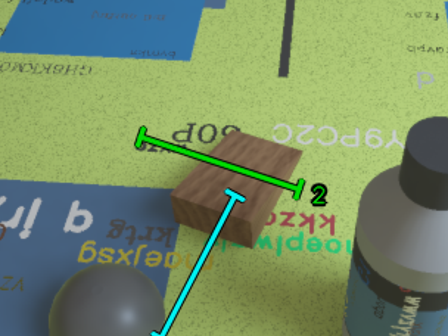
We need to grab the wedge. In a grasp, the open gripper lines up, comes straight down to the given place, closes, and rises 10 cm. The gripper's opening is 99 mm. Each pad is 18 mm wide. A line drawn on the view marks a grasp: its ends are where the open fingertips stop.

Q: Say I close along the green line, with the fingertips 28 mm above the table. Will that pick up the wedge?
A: No.
